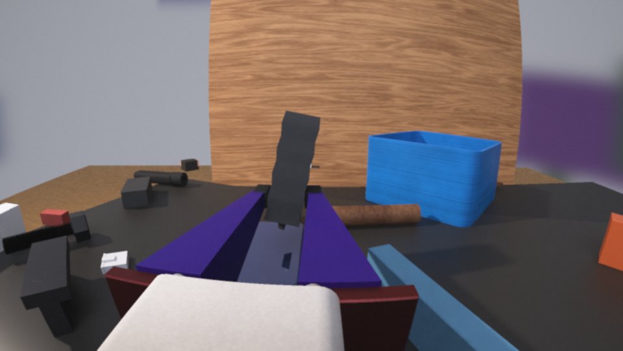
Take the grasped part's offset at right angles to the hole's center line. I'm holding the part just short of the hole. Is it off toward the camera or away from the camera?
It's off toward the camera.

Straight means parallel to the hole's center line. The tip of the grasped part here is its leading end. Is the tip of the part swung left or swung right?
It's swung left.

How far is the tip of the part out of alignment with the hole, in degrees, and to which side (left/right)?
11.8 degrees, left

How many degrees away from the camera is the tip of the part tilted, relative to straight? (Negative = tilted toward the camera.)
-4.6°

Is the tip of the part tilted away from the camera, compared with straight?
No

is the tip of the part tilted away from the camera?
no

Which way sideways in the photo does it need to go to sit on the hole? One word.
right

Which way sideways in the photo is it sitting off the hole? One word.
left

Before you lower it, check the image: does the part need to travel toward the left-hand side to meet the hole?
No
